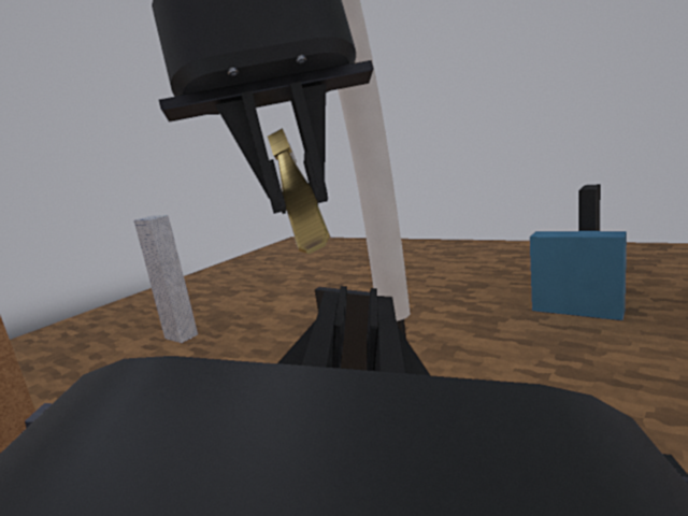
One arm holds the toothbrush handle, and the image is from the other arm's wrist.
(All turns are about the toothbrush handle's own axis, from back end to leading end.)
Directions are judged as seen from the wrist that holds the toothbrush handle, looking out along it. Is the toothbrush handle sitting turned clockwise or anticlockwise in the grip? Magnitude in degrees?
18 degrees clockwise
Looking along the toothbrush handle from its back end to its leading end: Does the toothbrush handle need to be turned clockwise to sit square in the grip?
no
